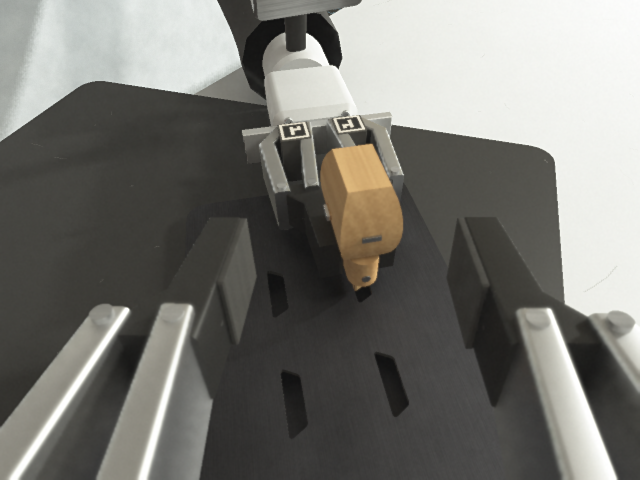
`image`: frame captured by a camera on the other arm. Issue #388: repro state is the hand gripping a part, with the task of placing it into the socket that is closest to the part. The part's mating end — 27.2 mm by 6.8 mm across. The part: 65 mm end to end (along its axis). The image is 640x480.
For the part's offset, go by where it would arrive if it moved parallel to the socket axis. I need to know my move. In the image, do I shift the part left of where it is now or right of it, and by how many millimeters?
Right of it, 2 mm

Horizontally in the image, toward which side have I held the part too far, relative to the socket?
The left.

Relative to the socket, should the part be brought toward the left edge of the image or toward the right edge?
It should be brought toward the right edge.
